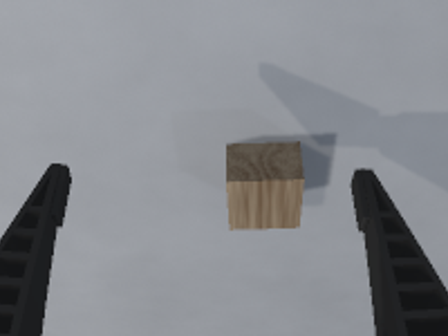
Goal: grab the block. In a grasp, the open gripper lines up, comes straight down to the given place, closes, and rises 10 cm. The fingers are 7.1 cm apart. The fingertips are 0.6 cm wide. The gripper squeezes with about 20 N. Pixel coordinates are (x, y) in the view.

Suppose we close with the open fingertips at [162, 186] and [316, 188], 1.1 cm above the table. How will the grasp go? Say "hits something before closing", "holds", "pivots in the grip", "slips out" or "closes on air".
holds
